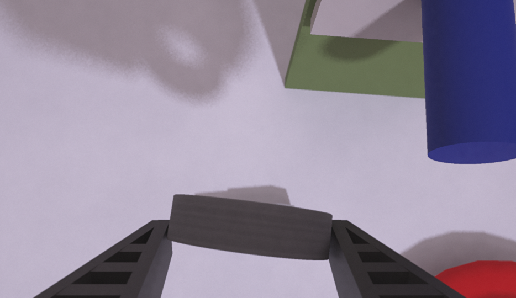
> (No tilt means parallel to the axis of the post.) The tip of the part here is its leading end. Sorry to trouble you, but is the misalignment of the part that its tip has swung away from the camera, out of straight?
No

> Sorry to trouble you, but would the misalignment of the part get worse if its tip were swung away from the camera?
No

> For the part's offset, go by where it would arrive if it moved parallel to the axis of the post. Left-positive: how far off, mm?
54.3 mm

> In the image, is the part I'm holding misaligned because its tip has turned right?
Yes

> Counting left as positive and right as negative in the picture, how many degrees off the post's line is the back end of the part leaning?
4°
